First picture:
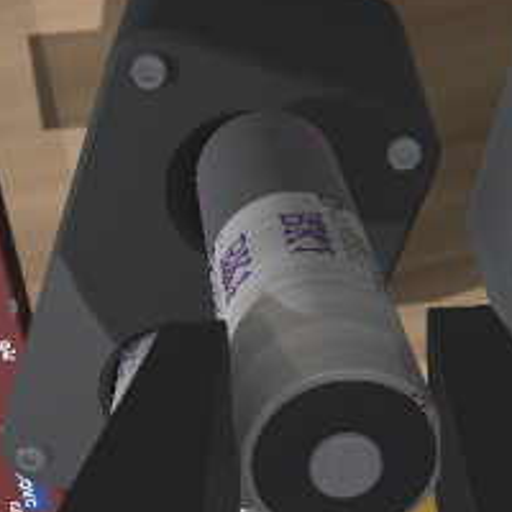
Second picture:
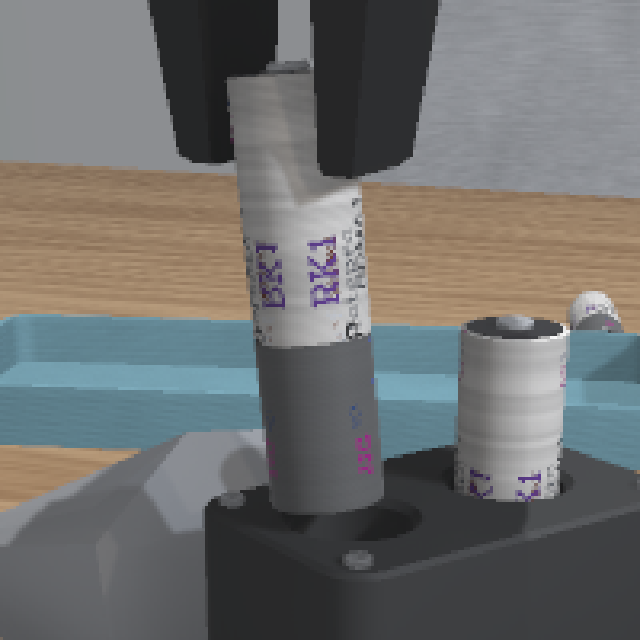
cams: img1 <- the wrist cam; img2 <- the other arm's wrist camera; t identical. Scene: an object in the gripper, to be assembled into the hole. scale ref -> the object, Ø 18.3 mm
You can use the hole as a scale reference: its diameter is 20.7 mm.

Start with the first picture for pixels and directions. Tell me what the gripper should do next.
Tilt the object's tail end 6° to the left, pivoting on its tip. Move the object 1.9 mm to the left and 4.0 mm further from the camera. Then push it straight in.
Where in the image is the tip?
(266, 175)
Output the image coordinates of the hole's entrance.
(251, 192)
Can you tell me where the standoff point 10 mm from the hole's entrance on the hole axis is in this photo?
(251, 224)
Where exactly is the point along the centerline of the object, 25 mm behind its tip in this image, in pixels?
(289, 259)
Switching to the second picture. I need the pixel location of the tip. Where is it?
(328, 500)
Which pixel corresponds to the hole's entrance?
(351, 516)
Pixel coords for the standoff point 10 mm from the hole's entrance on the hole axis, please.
(352, 457)
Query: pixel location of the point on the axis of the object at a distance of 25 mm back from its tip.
(313, 345)
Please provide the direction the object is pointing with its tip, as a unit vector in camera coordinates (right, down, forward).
[0.08, 0.93, 0.37]
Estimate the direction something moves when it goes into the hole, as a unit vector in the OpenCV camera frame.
[-0.01, 0.91, 0.42]
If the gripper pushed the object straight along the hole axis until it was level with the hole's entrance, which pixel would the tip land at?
(327, 520)
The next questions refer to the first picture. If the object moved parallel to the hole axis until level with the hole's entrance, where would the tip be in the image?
(266, 164)
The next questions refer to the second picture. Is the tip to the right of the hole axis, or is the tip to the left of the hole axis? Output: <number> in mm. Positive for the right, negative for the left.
-3.8
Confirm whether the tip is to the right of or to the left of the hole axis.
Left
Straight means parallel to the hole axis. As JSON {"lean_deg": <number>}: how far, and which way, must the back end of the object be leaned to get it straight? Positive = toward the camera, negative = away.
{"lean_deg": 3}
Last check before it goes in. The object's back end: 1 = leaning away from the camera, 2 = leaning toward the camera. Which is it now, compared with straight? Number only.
1
